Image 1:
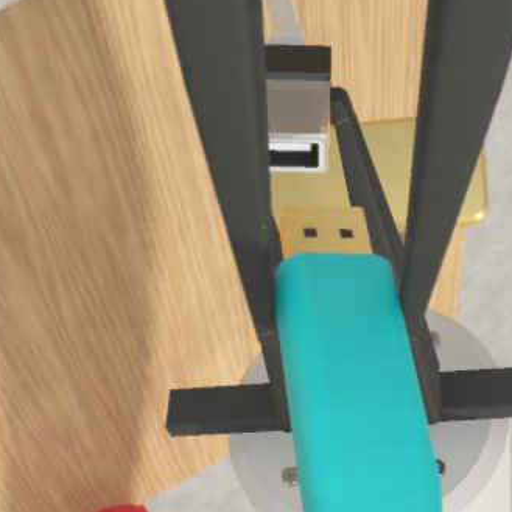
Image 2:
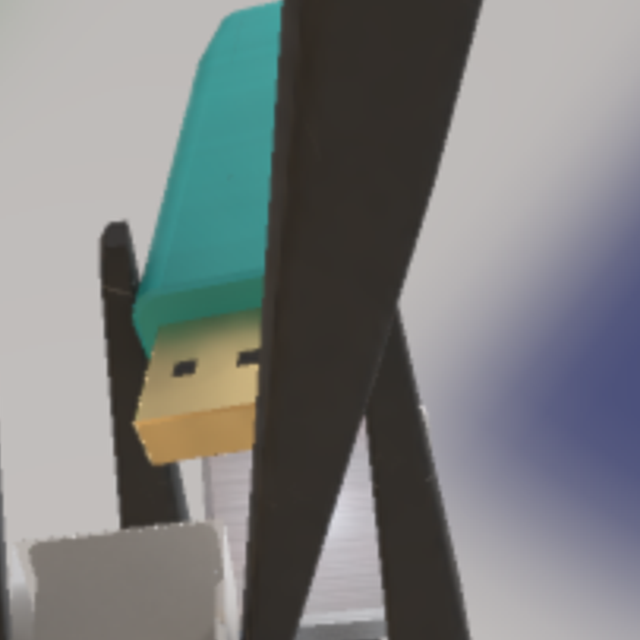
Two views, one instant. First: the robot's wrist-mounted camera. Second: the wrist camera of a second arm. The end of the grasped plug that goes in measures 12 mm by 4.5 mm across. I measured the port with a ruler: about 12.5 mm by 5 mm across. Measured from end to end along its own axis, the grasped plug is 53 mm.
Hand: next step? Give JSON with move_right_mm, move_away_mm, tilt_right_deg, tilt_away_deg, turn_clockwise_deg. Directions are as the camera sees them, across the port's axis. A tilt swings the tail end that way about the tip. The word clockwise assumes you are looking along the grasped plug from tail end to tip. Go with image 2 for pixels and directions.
{"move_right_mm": -6.6, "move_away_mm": 1.7, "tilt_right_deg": -9, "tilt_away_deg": 2, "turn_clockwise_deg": -10}
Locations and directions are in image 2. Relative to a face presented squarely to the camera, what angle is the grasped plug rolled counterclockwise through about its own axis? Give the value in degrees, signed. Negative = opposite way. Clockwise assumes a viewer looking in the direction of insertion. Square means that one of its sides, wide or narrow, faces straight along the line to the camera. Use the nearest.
-26.7
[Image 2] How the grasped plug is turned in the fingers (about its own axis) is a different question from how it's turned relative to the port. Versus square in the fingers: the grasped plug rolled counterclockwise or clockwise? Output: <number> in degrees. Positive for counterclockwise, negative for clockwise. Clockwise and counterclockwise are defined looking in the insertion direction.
-9.8
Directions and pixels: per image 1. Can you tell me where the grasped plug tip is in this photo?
(320, 215)
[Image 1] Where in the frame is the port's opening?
(278, 154)
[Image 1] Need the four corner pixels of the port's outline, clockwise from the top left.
(237, 140), (319, 142), (319, 167), (239, 165)
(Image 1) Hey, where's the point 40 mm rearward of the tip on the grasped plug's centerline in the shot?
(362, 445)
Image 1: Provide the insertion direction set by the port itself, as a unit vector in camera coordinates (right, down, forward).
[0.02, -0.82, 0.58]
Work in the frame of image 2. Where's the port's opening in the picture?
(126, 564)
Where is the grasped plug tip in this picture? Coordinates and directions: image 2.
(215, 434)
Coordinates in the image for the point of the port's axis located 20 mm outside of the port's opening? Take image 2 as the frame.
(130, 387)
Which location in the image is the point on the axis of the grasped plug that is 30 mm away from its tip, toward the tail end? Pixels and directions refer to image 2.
(264, 197)
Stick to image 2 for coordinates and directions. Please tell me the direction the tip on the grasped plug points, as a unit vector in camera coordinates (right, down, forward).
[-0.17, 0.78, -0.61]
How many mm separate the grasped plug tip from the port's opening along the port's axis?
12 mm
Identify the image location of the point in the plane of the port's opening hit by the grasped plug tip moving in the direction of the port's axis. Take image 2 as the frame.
(217, 546)
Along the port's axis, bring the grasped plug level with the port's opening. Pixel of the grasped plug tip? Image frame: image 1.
(322, 159)
